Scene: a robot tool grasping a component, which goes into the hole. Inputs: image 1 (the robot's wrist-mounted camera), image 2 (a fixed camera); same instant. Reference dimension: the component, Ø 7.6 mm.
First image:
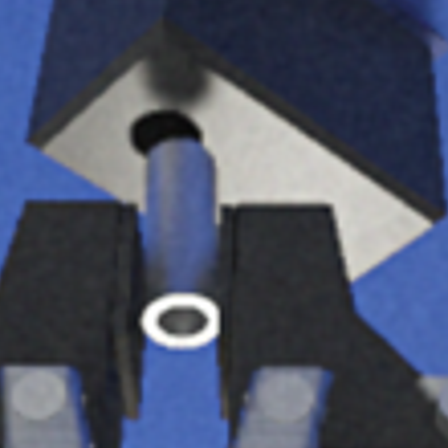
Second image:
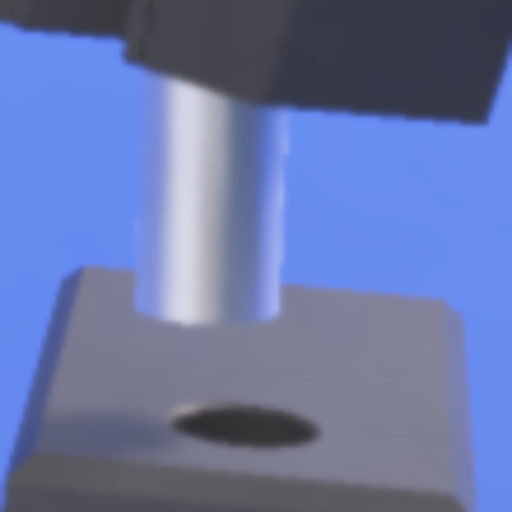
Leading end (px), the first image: (181, 166)
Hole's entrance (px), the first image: (166, 137)
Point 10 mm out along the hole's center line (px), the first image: (159, 202)
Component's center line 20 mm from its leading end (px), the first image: (182, 308)
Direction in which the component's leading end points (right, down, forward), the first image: [-0.08, -0.73, 0.68]
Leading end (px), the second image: (206, 308)
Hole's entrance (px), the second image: (242, 425)
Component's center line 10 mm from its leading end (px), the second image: (213, 125)
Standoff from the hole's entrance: 0.6 cm
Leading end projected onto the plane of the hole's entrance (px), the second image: (196, 417)
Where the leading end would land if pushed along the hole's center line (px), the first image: (184, 127)
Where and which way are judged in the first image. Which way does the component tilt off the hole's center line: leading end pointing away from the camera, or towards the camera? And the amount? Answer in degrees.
Away, 1 degree
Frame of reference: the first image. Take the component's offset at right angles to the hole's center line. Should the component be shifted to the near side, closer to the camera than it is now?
No
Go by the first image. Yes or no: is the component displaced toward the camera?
Yes
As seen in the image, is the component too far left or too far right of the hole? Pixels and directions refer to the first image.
Too far right
